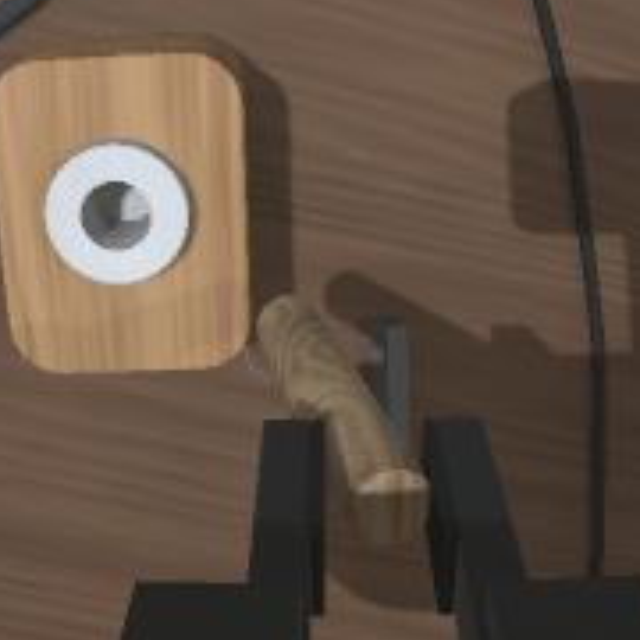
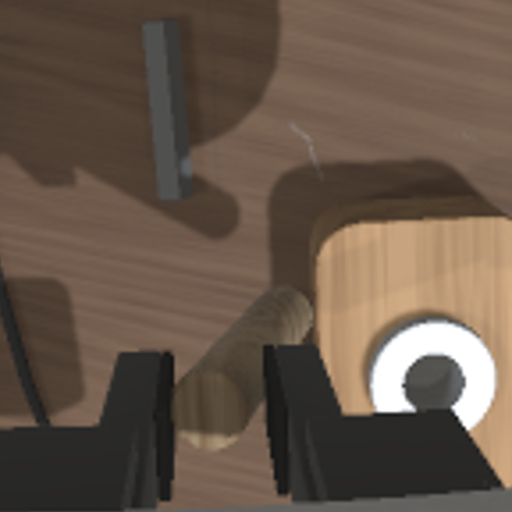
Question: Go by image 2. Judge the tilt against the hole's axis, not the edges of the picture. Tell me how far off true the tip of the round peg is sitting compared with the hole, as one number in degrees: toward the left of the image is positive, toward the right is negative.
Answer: -10°
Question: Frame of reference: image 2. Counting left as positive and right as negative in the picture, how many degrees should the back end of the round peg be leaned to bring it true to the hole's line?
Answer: -10°
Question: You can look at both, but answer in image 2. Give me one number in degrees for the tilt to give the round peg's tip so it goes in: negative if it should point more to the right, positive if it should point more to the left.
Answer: +10°
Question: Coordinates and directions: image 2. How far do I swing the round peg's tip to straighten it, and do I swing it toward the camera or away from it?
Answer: 4°, toward the camera
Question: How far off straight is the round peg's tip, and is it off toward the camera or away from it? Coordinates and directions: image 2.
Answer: 4°, away from the camera
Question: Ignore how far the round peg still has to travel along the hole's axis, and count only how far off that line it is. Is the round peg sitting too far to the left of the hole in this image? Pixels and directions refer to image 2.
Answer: Yes
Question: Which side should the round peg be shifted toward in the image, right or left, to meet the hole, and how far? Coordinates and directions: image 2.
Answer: Right, 26.1 mm
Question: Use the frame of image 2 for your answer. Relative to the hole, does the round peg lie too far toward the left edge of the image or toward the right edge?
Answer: It lies too far toward the left edge.
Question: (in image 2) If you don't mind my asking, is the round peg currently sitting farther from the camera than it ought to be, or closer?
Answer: closer
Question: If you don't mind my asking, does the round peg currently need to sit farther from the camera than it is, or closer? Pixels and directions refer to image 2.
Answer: farther
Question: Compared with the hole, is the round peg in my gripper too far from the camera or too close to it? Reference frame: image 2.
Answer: It's too close to the camera.
